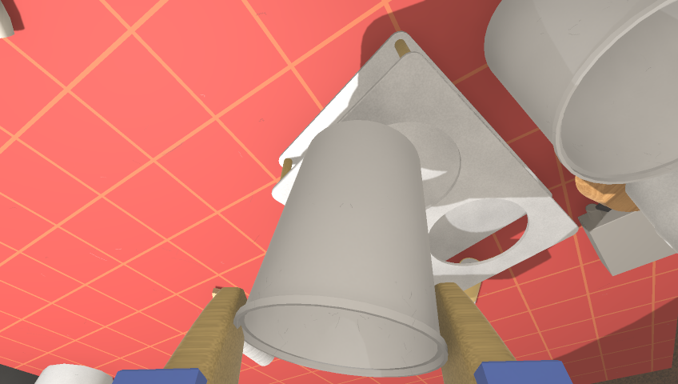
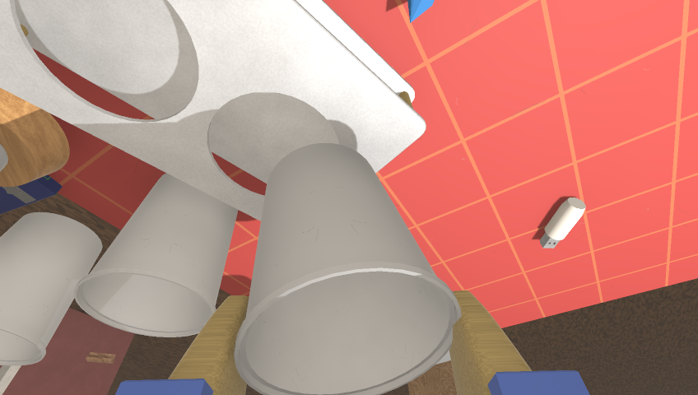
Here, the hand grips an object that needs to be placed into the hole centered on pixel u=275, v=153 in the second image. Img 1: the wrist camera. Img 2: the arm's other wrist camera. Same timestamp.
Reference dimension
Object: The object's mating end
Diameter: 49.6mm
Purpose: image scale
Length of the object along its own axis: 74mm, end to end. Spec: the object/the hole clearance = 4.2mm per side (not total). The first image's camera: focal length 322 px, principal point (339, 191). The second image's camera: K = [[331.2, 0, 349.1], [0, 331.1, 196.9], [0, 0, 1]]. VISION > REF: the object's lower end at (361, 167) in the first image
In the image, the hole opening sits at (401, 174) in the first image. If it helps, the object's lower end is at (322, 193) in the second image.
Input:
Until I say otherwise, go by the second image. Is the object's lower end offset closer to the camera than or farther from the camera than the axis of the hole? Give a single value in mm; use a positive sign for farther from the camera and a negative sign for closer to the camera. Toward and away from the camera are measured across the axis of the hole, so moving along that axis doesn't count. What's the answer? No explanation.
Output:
8.9
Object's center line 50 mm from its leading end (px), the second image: (339, 278)
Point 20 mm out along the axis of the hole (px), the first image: (408, 202)
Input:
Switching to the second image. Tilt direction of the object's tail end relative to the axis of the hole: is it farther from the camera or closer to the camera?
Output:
Closer
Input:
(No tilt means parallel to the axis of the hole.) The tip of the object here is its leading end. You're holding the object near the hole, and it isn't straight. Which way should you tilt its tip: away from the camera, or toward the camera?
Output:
toward
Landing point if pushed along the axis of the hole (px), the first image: (359, 152)
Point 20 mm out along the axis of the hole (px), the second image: (268, 182)
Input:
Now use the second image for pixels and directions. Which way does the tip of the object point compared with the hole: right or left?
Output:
Left
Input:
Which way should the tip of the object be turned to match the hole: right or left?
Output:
Right
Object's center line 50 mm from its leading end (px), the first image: (347, 271)
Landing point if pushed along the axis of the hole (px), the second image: (323, 176)
